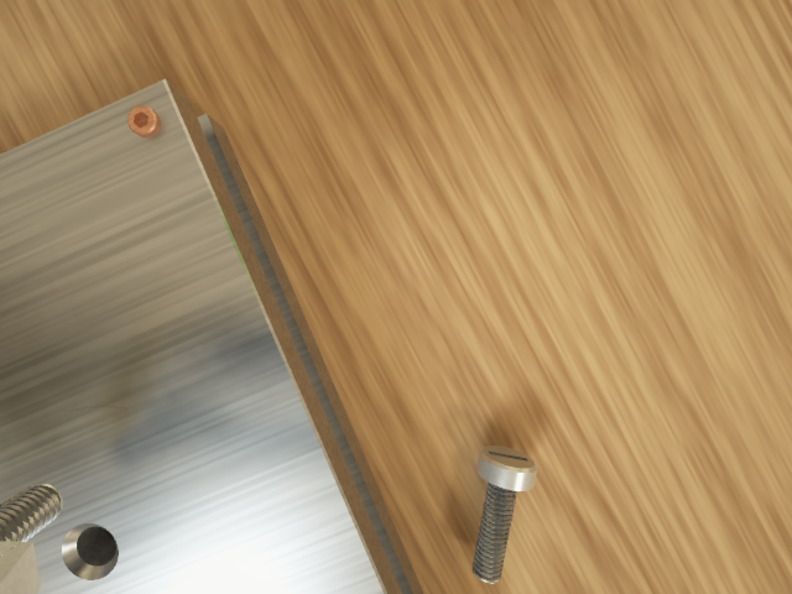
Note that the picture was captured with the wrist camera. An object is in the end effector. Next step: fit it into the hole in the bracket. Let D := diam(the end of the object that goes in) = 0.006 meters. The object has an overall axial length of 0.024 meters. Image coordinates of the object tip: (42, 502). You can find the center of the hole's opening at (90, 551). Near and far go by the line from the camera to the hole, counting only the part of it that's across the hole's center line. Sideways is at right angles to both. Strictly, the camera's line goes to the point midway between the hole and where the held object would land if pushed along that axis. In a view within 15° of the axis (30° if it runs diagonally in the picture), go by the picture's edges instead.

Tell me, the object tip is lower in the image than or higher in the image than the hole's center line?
higher
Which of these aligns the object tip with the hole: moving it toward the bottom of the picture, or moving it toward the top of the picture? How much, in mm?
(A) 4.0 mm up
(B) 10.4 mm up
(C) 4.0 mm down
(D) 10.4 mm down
D
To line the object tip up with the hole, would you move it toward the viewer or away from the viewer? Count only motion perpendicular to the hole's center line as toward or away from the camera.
away
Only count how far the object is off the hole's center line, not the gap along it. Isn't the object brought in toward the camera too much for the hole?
Yes
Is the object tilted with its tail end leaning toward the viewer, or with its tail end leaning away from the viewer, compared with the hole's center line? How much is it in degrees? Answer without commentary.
6° toward
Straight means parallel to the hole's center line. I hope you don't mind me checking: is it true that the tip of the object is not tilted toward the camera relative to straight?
Yes
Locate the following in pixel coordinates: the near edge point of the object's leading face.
(60, 489)
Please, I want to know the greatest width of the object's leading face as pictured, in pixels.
43
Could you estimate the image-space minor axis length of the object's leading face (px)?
39
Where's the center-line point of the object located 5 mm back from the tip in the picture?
(14, 521)
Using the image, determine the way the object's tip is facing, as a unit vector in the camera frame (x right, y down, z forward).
[-0.10, -0.03, 1.00]
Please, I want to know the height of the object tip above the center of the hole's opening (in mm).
8.7
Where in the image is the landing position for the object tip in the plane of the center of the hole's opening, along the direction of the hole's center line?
(88, 474)
